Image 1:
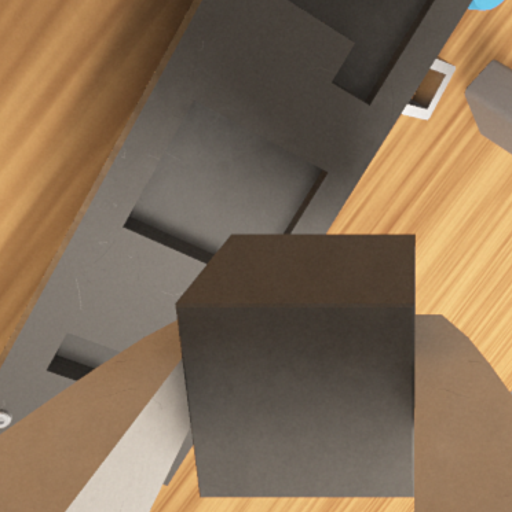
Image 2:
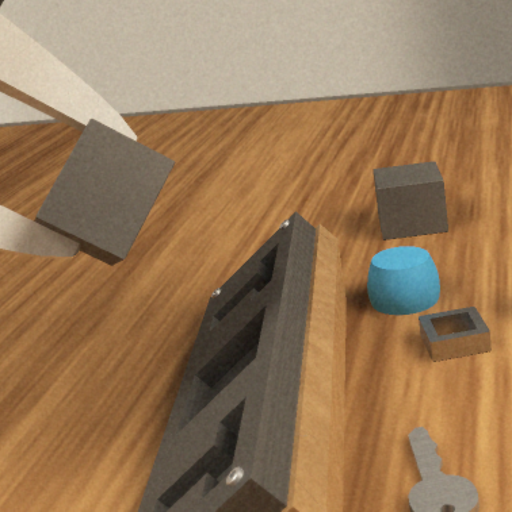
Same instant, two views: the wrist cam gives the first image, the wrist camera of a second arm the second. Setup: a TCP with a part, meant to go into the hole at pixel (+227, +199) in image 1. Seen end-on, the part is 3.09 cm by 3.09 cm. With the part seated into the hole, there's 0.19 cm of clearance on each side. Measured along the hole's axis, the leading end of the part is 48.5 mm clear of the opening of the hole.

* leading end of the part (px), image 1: (327, 315)
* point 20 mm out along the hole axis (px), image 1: (222, 231)
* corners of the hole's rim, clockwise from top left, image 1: (193, 99), (328, 172), (257, 286), (122, 227)
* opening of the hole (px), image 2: (223, 366)
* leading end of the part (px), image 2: (143, 215)
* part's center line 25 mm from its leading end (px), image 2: (63, 176)
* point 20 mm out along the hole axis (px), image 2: (172, 326)
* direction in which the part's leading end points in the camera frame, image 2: [0.84, 0.46, 0.27]
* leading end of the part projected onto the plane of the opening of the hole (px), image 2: (266, 318)
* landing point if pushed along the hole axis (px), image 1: (308, 216)
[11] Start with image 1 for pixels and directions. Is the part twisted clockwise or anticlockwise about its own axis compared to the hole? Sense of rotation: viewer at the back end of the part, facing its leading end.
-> anticlockwise
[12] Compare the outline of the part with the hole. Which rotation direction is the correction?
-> Clockwise
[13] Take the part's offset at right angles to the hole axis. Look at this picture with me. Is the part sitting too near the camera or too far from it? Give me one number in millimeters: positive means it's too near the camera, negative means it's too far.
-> -5.2 mm
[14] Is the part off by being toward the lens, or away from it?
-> Away from the lens, 5.2 mm.
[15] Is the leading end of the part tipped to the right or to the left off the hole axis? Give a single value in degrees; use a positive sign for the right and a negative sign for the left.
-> 13
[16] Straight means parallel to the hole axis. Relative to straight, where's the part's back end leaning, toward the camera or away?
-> It's leaning toward the camera.
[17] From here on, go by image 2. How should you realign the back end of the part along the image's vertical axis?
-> Tilt it up
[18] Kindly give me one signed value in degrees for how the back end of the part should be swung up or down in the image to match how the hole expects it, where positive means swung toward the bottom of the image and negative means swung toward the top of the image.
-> -13°
